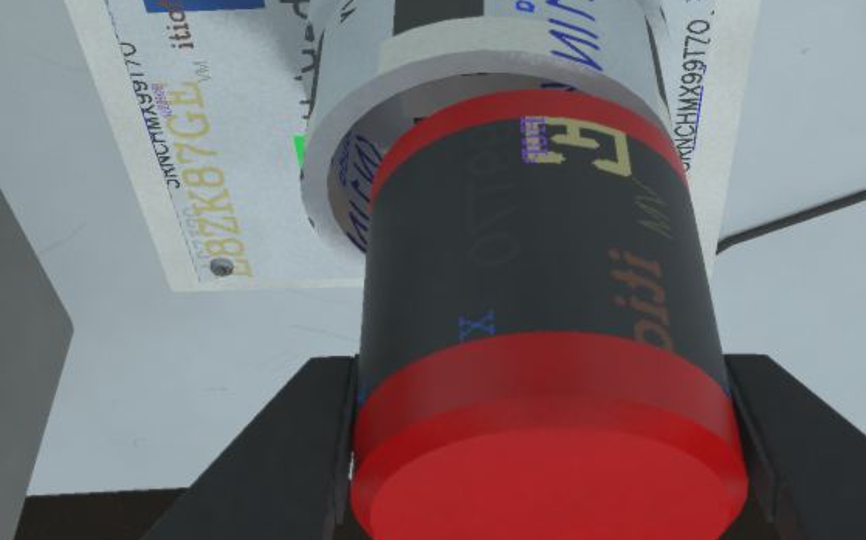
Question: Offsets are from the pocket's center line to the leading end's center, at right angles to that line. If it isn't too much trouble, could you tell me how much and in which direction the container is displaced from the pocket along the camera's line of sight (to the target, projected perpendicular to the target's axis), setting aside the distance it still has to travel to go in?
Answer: 1.5 mm toward the camera
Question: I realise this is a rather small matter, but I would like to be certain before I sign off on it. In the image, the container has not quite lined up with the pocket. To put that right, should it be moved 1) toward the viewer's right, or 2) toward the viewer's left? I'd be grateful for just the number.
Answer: 2
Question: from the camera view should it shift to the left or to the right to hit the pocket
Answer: to the left
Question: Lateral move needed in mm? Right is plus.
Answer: -4.8 mm
